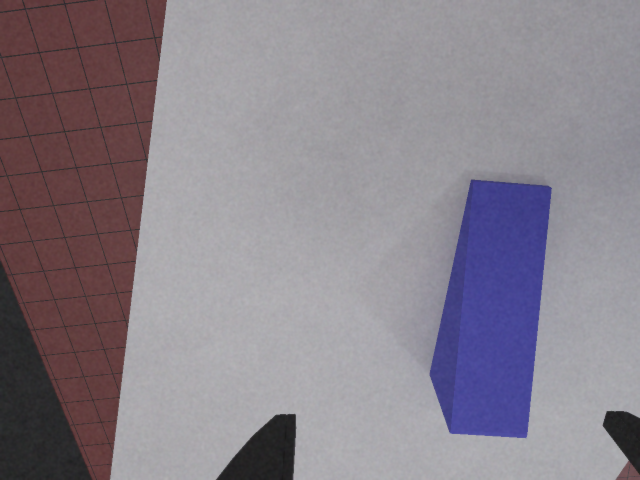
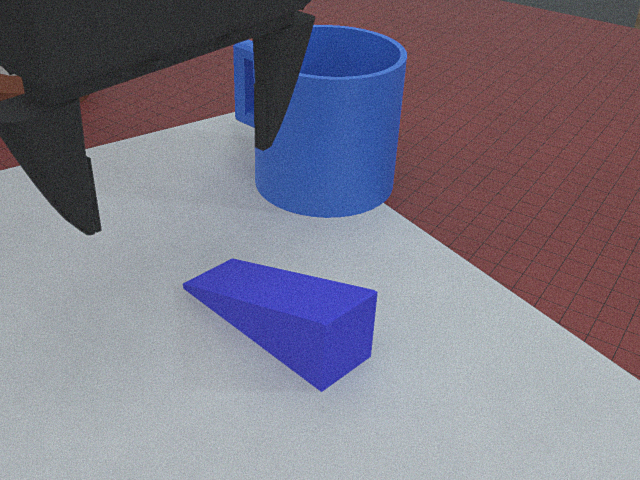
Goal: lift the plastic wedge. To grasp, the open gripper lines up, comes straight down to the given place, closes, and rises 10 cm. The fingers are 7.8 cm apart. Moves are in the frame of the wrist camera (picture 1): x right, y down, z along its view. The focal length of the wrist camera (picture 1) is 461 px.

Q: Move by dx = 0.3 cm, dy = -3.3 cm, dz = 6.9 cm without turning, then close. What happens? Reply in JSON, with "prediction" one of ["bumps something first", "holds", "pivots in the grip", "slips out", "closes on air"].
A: {"prediction": "bumps something first"}

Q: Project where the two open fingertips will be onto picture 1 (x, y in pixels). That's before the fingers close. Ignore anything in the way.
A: [313, 271] and [506, 270]

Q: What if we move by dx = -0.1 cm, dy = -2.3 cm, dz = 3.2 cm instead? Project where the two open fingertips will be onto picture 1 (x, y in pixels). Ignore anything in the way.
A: [298, 311] and [539, 309]

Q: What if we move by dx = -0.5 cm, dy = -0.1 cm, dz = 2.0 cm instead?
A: [283, 391] and [545, 388]
